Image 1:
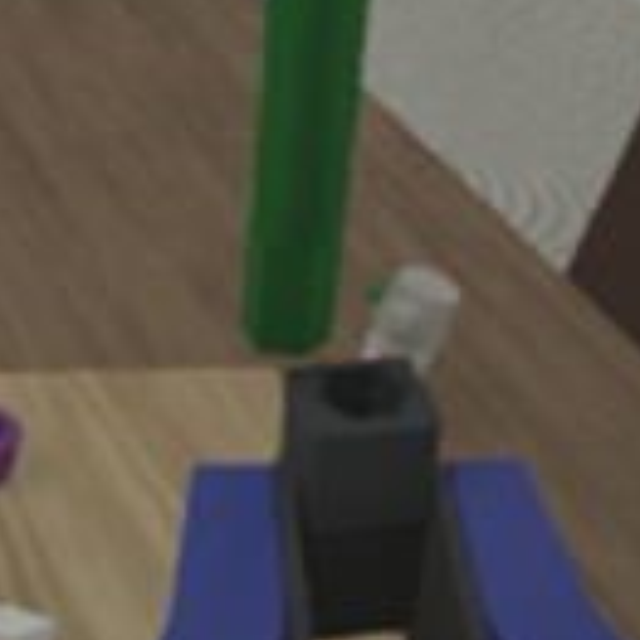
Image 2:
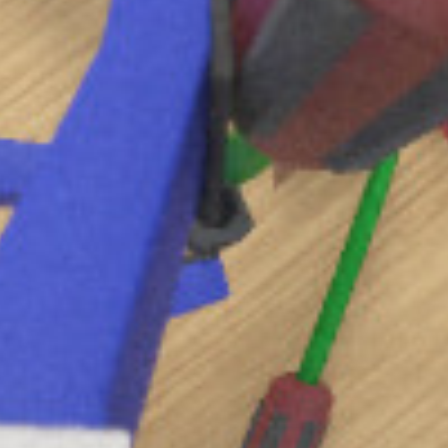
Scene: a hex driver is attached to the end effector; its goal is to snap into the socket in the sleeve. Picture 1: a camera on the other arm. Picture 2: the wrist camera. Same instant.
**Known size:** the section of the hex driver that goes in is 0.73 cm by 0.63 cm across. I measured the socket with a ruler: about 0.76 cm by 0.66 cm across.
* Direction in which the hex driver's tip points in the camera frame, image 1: [-0.04, 0.88, 0.47]

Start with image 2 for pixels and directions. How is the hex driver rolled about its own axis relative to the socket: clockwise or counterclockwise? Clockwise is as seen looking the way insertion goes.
Clockwise

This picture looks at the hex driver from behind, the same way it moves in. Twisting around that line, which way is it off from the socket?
Clockwise.
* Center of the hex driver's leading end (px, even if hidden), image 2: (238, 164)
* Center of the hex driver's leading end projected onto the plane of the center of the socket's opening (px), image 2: (237, 166)
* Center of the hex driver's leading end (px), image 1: (284, 337)

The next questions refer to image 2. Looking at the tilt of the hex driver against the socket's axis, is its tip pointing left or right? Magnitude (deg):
Left, 1 degree
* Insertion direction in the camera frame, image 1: [0.01, 0.88, 0.48]
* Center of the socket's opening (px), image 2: (215, 208)
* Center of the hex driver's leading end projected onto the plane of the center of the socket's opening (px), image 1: (283, 357)

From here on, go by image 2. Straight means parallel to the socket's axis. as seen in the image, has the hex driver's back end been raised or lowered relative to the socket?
it's been lowered.
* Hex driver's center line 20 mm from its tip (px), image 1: (308, 104)
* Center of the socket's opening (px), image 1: (363, 392)

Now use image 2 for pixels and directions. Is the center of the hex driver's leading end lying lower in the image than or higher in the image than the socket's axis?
Higher

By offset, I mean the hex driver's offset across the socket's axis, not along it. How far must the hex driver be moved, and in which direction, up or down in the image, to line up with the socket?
6.6 mm down
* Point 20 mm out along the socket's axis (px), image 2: (224, 190)
